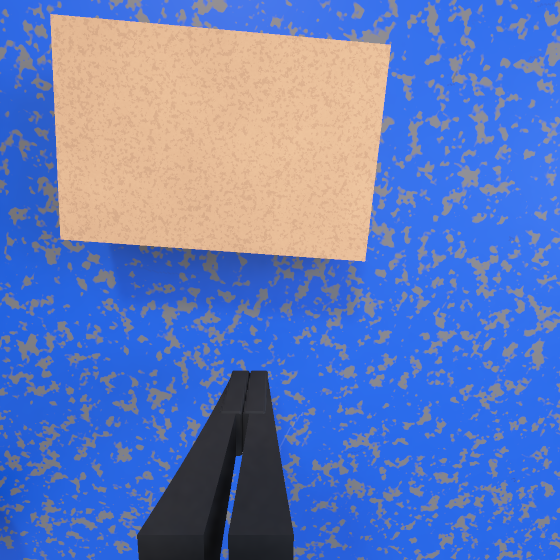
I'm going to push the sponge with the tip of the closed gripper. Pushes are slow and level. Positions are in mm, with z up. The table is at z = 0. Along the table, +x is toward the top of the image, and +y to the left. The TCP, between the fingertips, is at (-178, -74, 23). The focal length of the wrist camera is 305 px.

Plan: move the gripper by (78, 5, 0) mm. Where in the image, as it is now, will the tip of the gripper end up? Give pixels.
(232, 195)

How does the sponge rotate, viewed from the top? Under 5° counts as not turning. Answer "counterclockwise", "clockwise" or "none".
none
